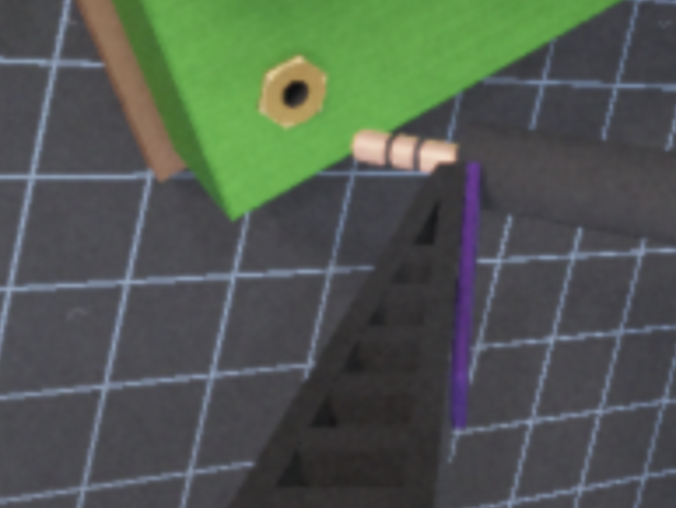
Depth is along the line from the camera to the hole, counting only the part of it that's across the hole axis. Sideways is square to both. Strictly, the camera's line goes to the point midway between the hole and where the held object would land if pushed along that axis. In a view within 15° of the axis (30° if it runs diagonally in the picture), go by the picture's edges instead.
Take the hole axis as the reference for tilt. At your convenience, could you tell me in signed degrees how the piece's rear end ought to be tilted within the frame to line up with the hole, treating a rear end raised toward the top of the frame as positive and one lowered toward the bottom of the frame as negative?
-27.7°
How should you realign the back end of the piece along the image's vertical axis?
Tilt it down
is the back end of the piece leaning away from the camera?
yes
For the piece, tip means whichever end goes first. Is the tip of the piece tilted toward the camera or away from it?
toward
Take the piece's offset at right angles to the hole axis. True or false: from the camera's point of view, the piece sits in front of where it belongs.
True
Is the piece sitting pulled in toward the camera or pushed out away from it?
Pulled in toward the camera, 0.8 mm.
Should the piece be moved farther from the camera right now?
Yes
